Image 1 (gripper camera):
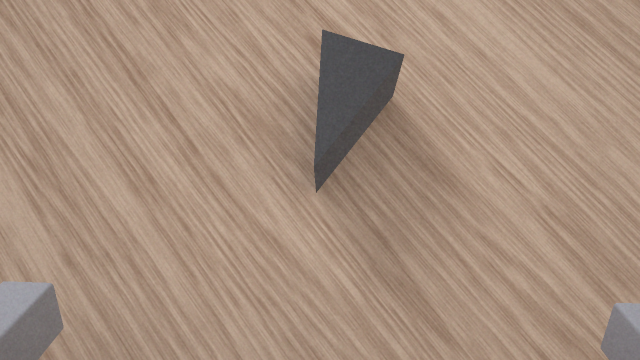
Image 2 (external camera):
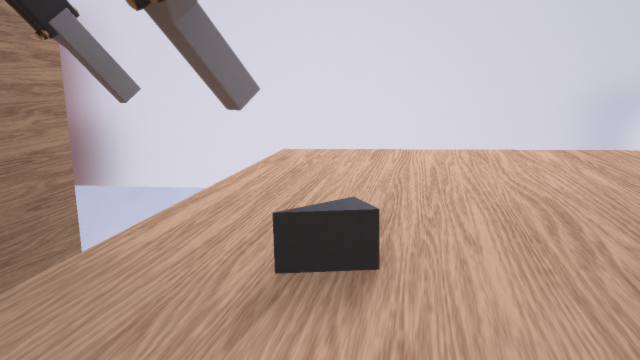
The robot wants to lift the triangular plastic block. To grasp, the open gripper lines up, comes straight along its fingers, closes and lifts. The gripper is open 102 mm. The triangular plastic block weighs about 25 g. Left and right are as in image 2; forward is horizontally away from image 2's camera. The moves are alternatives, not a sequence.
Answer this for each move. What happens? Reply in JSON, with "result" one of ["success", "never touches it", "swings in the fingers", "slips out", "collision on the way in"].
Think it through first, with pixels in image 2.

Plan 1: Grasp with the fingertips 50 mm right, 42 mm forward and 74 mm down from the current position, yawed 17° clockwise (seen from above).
Open fingertips: (274, 212) and (340, 265)
Their height above the table: 19 mm
Way in: clear.
The fingers overlap it by 21 mm from their tips.
Width at the pads: 11 mm
Once gripped, the pads press on it about 15° from head-on.
Weight: about 25 g
Center of mass: (336, 235)
The pads can hold that.
Answer: {"result": "success"}

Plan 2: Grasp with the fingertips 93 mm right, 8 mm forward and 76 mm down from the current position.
Open fingertips: (324, 234) and (489, 290)
Their height above the table: 17 mm
Way in: a finger hits the triangular plastic block at (286, 210).
Answer: {"result": "collision on the way in"}

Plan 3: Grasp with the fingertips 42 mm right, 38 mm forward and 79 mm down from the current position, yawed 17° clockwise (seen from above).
Open fingertips: (261, 222) and (321, 280)
Their height above the table: 14 mm
Way in: clear.
The fingers overlap it by 16 mm from their tips.
Width at the pads: 5 mm
Once gripped, the pads press on it about 15° from head-on.
Weight: about 25 g
Center of mass: (336, 235)
The pads can hold that.
Answer: {"result": "success"}

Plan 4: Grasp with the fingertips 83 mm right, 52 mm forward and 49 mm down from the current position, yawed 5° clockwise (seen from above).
Open fingertips: (312, 171) and (432, 200)
Their height above the table: 44 mm
Way in: clear.
Between the pads: nothing. They close 10 mm short of it.
Answer: {"result": "never touches it"}

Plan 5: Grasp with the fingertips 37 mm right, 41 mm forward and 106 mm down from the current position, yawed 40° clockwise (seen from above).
Open fingertips: (268, 339) and (288, 260)
Their height above the table: -13 mm
Way in: a finger hits the table at (261, 237).
Answer: {"result": "collision on the way in"}

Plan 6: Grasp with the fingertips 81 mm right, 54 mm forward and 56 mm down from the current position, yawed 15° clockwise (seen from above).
Open fingertips: (322, 179) and (411, 216)
Their height above the table: 37 mm
Way in: clear.
Between the pads: nothing. They close 1 mm short of it.
Answer: {"result": "never touches it"}
